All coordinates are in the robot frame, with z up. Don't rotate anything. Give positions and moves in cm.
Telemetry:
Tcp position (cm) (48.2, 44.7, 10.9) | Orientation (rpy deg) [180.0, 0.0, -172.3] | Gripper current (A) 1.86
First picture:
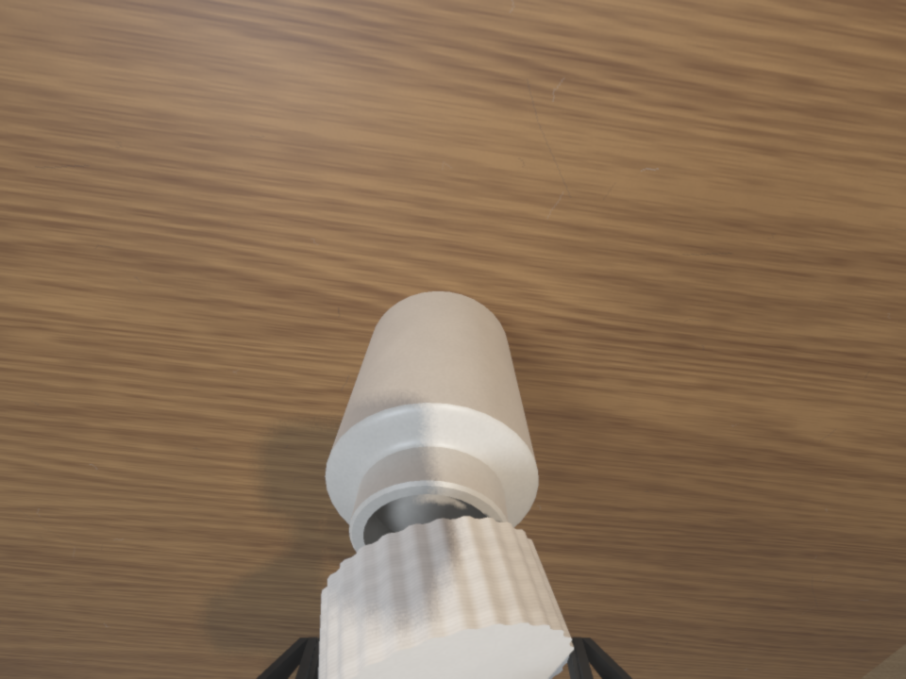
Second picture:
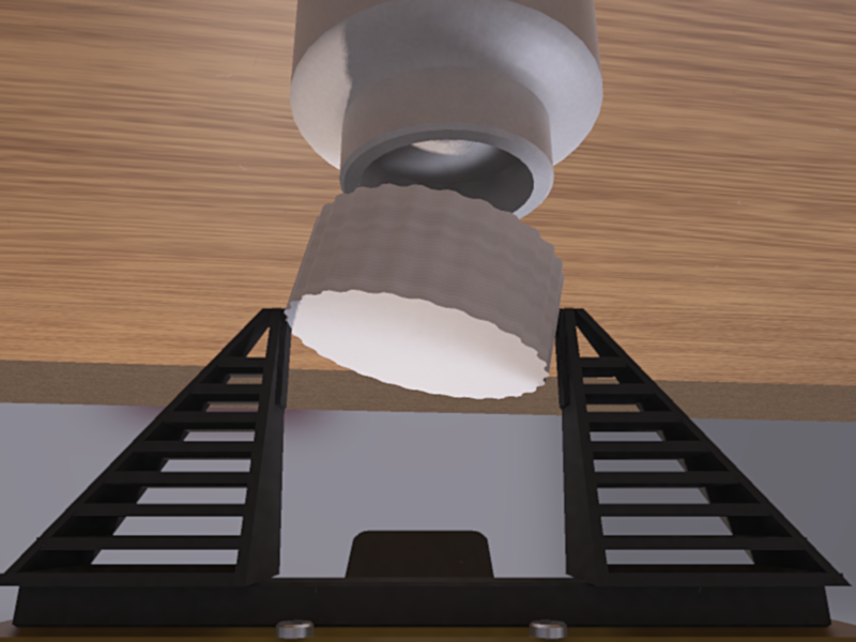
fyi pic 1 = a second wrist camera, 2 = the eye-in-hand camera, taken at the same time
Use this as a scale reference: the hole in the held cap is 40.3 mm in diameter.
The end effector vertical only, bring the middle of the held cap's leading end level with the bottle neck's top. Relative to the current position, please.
(0.0, 0.0, -1.3)
